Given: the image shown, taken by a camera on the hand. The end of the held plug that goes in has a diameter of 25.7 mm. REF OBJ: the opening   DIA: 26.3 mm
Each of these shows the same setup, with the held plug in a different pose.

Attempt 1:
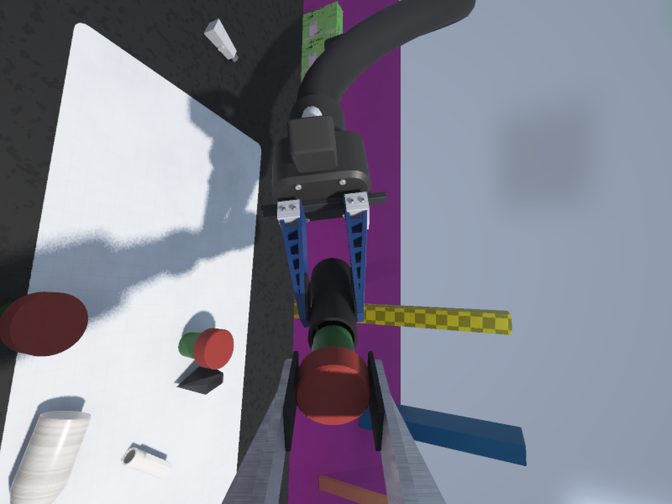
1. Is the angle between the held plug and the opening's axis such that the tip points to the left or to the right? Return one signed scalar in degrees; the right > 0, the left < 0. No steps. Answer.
0

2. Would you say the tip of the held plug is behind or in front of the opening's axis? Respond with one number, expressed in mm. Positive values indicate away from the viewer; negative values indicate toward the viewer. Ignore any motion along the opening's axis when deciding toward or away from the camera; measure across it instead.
0.0
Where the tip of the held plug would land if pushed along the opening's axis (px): (332, 339)

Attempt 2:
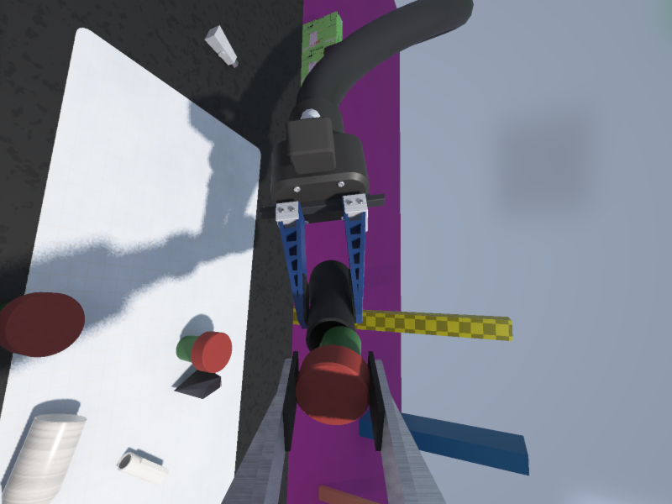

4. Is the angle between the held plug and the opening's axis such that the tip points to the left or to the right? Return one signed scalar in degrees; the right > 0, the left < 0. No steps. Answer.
8

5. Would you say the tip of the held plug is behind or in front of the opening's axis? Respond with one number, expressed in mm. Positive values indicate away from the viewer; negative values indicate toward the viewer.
1.4
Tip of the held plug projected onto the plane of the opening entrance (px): (341, 341)

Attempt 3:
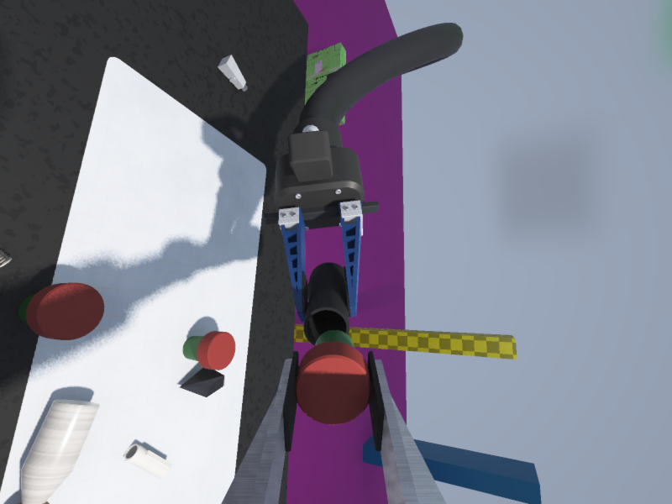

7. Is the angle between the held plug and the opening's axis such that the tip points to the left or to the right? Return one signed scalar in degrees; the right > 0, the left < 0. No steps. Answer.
1

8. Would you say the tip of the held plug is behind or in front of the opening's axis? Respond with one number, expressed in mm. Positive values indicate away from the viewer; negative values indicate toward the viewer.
2.3
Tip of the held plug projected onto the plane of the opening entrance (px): (334, 331)

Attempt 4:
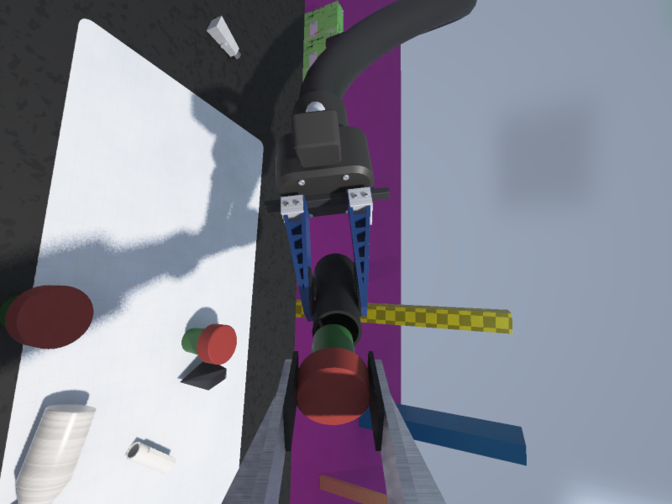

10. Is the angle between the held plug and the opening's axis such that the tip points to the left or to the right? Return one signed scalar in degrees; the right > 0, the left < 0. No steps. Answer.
0

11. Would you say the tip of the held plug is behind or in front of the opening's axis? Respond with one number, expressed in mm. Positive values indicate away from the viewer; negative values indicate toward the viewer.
2.2
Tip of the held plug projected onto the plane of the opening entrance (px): (332, 335)

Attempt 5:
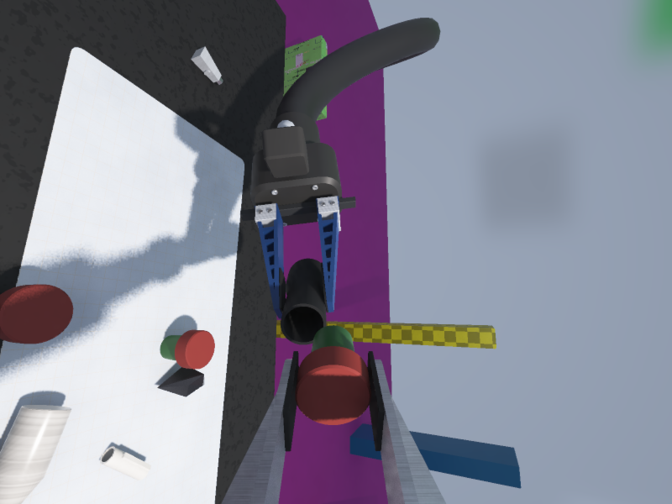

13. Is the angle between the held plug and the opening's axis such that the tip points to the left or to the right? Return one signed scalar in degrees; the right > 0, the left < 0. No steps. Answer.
2
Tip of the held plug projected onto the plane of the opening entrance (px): (331, 324)

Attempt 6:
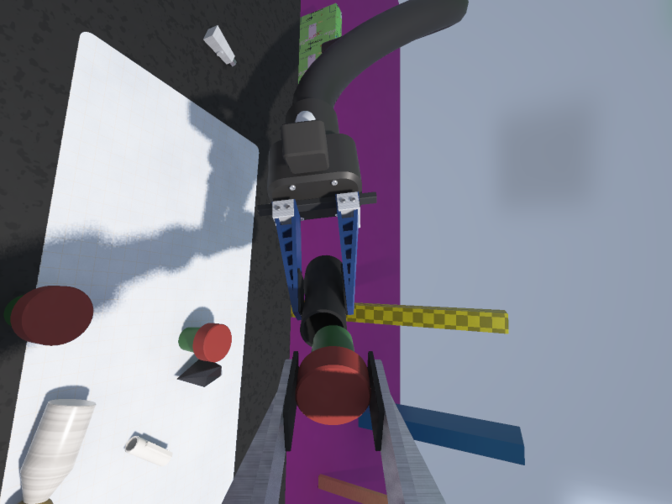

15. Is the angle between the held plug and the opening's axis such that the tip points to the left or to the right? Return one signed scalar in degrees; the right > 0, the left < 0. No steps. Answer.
0

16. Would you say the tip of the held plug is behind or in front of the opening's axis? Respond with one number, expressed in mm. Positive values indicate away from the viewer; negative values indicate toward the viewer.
-2.1
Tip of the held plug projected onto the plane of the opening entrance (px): (332, 327)

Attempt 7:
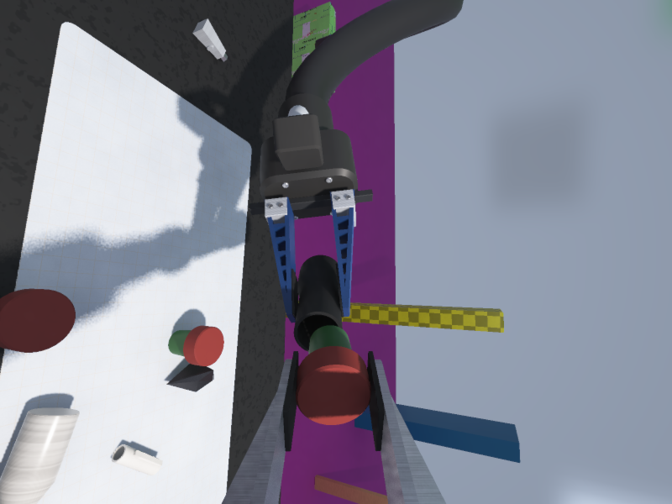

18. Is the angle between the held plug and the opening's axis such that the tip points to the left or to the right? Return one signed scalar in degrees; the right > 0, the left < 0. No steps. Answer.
-3

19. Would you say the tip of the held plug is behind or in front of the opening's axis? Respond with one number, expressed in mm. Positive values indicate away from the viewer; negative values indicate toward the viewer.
1.0
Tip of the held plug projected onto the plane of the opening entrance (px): (329, 334)

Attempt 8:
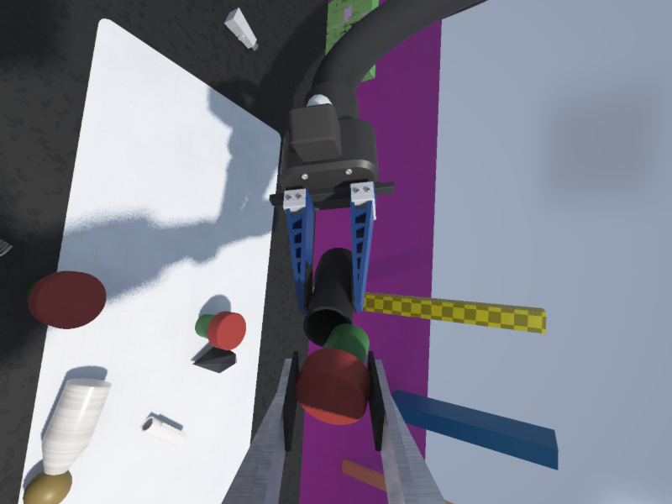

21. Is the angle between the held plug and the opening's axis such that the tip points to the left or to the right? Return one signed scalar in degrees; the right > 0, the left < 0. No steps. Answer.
10

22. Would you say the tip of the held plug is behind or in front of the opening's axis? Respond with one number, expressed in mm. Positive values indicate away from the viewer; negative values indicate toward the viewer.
0.8
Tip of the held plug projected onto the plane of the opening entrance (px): (350, 332)
